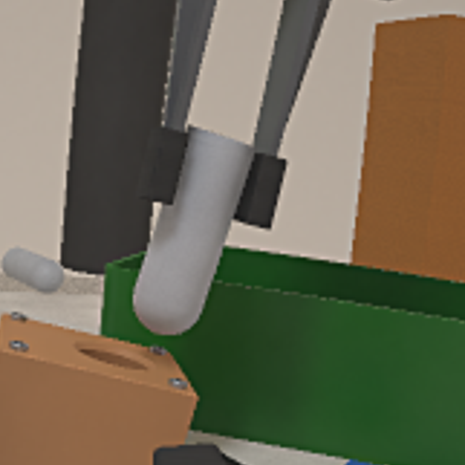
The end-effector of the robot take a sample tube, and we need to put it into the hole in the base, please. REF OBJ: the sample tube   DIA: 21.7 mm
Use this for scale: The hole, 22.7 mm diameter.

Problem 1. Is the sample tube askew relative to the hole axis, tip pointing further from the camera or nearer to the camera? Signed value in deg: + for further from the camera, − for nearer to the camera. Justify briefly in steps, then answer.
If it were straight, the sample tube would be seen about 80° from end-on
It's seen about 78° from end-on
Its back end leans 80 - 78 = 2° nearer to the camera, so its tip points further from the camera
Answer: 2
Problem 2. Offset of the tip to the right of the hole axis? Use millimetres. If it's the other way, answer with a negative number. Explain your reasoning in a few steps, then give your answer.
Tip at (157, 332), hole at (115, 355)
Gap along the axis ≈ 9.3 mm
Pushed straight in, it lands at (149, 360)
Its miss has a component of 34.4 px to the right
Scale that way ≈ 3.24 px/mm
Offset = 34.4 / 3.24 = 10.6 mm
Answer: 10.6
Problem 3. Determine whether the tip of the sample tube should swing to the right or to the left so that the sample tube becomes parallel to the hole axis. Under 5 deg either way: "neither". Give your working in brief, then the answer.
Tip at (157, 332)
50 mm back along its center line: (208, 178)
If it were straight, that would be at (200, 176)
The difference has a component of 8.0 px to the right
At about 3.32 px/mm, that's 8.0 / 3.32 = 2.4 mm
Its back end leans asin(2.4 / 50) = 3° that way, so its tip points to the left
Answer: neither
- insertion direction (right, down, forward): [-0.24, 0.93, 0.28]
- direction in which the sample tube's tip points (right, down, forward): [-0.29, 0.90, 0.33]
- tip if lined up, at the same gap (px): (123, 326)
